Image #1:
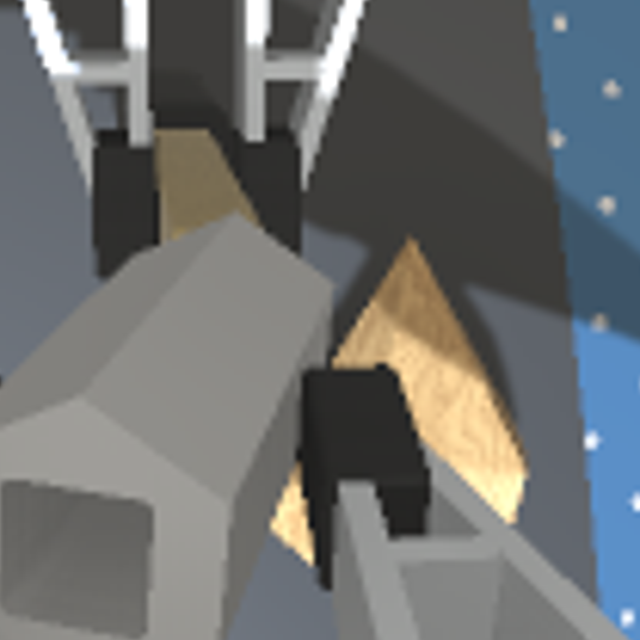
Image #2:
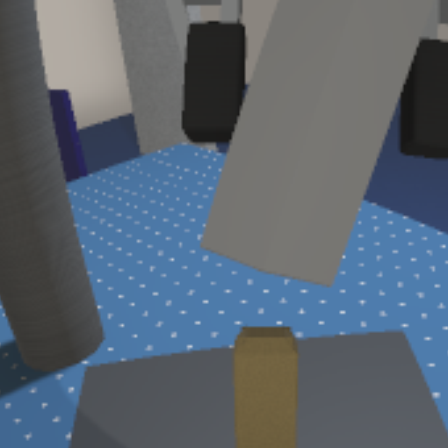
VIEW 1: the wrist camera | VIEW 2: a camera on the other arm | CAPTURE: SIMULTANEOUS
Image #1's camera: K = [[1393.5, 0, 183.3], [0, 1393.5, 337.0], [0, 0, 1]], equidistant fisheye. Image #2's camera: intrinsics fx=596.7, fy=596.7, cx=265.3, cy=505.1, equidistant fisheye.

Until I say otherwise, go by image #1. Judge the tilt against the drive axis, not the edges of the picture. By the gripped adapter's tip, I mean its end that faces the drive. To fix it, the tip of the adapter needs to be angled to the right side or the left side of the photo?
It needs to be angled to the left side.
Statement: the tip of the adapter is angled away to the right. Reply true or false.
true
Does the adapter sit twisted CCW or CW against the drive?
It sits twisted 5° CW.
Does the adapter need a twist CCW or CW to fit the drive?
It needs a 5° twist CCW.
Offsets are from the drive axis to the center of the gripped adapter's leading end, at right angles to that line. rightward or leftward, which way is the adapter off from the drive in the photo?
leftward
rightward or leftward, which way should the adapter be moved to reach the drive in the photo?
rightward
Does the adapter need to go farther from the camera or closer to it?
Closer to the camera, by 1.3 mm.
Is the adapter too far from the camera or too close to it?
Too far from the camera, by 1.3 mm.
